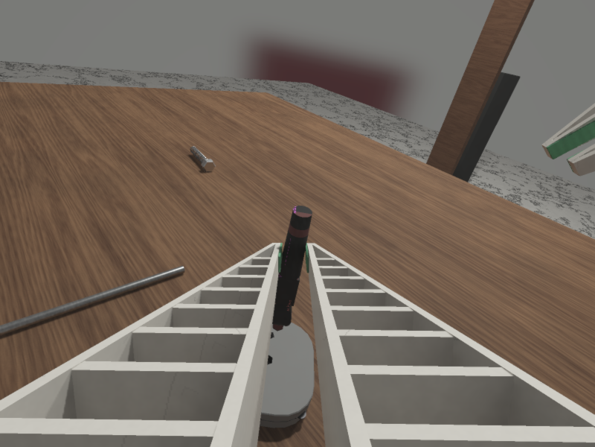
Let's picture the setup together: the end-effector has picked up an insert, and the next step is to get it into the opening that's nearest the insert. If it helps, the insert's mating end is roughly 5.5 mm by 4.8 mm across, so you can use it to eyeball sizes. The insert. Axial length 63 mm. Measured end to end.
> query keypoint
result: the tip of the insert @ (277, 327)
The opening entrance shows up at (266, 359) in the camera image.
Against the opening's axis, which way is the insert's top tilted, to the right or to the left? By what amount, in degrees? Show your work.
Lower end at (277, 327)
50 mm back along its center line: (296, 239)
If it were straight, that would be at (298, 239)
The difference has a component of 2.3 px to the left
At about 2.58 px/mm, that's 2.3 / 2.58 = 0.9 mm
Its top leans asin(0.9 / 50) = 1° that way, so its lower end points to the right
Answer: left, 1 degree

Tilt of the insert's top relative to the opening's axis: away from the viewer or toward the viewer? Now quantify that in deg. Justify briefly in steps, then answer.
If it were straight, the insert would be seen about 42° from end-on
It's seen about 41° from end-on
Its top leans 42 - 41 = 1° toward the viewer, so its lower end points away from the viewer
Answer: toward, 1 degree

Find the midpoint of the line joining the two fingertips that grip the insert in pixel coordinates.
(293, 249)

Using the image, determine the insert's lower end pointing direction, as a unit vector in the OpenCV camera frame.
[-0.17, 0.84, 0.51]

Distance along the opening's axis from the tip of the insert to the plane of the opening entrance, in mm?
24.3 mm

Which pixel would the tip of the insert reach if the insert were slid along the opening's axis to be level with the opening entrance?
(269, 360)
